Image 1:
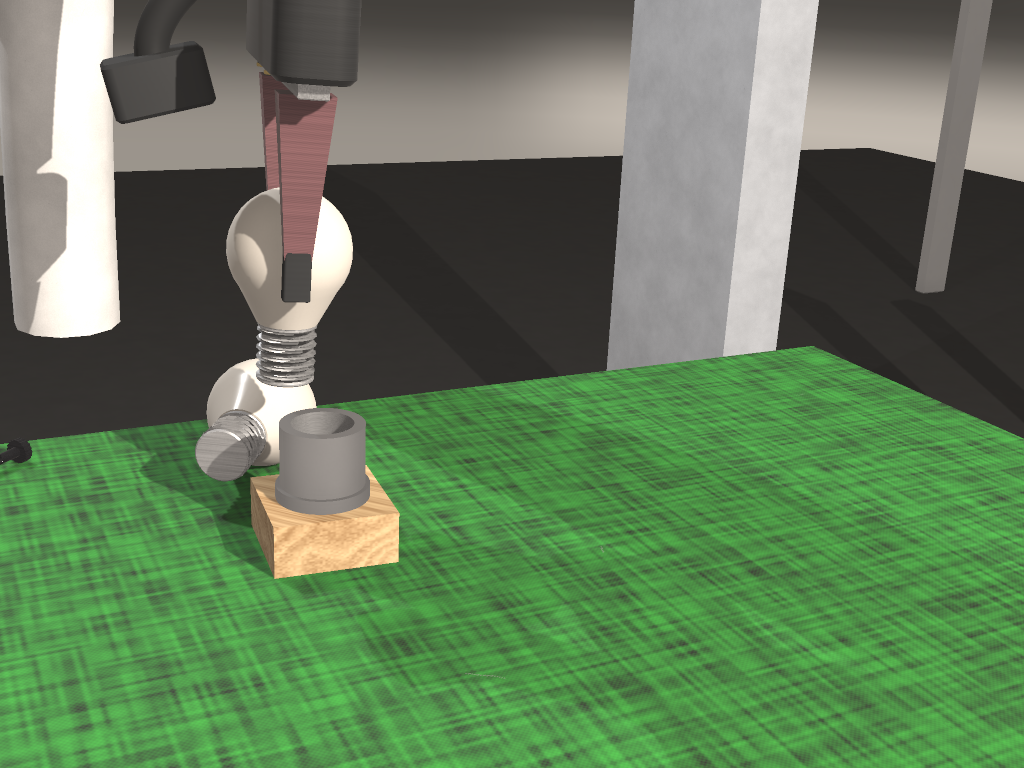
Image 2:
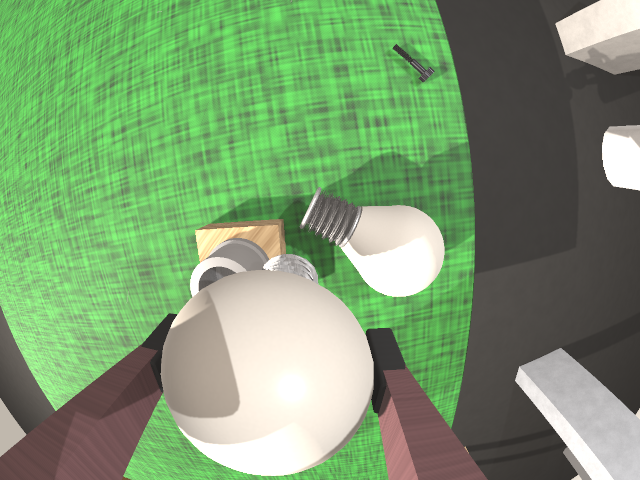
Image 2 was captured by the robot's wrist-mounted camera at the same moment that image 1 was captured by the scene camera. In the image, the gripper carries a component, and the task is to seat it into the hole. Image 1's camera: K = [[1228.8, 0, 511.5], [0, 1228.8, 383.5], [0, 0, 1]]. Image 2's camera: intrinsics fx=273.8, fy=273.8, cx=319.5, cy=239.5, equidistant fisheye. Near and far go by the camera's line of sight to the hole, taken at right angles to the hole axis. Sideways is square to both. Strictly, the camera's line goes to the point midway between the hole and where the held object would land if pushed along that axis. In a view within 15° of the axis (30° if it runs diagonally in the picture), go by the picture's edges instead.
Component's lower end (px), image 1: [285, 378]
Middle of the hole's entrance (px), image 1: [322, 422]
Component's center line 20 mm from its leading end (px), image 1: [286, 334]
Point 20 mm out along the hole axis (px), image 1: [322, 377]
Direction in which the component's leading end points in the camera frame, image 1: [-0.09, 0.95, 0.31]
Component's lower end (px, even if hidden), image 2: [289, 280]
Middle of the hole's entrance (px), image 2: [222, 291]
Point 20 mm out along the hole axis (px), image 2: [207, 309]
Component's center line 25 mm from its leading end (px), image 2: [282, 309]
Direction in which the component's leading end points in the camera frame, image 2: [0.00, -0.28, 0.96]
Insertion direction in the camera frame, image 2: [0.00, -0.23, 0.97]
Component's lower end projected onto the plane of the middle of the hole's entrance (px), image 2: [291, 273]
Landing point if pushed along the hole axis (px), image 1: [285, 396]
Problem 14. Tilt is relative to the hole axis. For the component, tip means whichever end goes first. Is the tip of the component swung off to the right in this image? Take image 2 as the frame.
No.
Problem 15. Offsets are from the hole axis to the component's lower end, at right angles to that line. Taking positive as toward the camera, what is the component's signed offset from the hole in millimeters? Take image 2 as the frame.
+27.4 mm
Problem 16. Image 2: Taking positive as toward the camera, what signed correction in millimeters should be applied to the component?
-27.4 mm
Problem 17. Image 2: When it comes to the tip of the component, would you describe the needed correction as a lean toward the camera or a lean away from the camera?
Away
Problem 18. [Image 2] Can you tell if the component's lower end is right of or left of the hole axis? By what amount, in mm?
24.2 mm right
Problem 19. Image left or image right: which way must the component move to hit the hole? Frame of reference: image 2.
Image left
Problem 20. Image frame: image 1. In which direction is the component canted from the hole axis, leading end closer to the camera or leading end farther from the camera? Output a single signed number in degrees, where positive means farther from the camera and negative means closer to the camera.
-1
